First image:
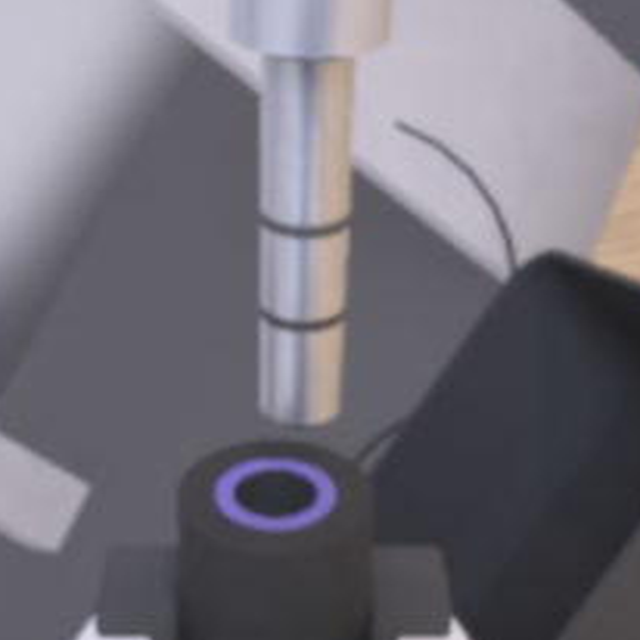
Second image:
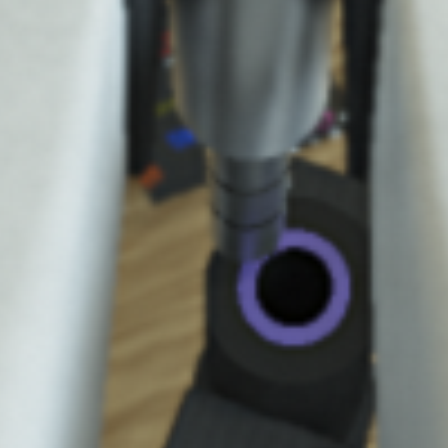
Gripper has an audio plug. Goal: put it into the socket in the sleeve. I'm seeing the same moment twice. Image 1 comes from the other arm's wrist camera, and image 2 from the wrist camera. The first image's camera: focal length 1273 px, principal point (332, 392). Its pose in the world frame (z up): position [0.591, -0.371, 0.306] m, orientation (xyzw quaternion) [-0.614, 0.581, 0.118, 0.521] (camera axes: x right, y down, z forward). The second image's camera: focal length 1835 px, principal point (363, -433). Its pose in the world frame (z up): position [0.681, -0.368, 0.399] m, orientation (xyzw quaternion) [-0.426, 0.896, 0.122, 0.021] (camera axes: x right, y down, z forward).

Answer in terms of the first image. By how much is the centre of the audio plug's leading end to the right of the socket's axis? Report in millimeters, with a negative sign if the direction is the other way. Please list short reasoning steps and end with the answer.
Tip at (300, 413), socket at (275, 493)
Gap along the axis ≈ 4.1 mm
Pushed straight in, it lands at (299, 456)
Its miss has a component of 23.0 px to the right
Scale that way ≈ 12.65 px/mm
Offset = 23.0 / 12.65 = 1.8 mm
So: 1.8
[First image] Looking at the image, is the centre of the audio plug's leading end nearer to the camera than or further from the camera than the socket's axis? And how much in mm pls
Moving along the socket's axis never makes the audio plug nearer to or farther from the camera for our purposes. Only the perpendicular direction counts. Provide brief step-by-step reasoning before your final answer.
The first image: tip at (300, 413), socket at (275, 493)
The second image: tip at (246, 227), socket at (294, 286)
Let g be the gap along the axis, d the offset away from the first image's camera, and s the offset to the right in the first image
s ≈ 1.8 mm
In the first image it looks 6.3 mm out along the axis: 0.81 g + 0.58 d - 0.01 s = 6.3
In the second image it looks -4.4 mm across the axis (right is positive): -0.96 d + 0.28 s = -4.4
Solving: g = 4.1 mm, d = 5.1 mm
So: further, 5.1 mm
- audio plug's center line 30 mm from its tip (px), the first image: (309, 34)
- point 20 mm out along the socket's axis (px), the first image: (278, 257)
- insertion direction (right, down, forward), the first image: [-0.03, 0.86, 0.51]
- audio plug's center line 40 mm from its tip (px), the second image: (252, 23)
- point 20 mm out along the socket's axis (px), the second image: (301, 204)
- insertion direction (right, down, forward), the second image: [-0.06, 0.62, 0.78]
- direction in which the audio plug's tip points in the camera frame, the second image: [-0.06, 0.62, 0.78]
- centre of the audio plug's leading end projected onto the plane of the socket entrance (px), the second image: (245, 244)
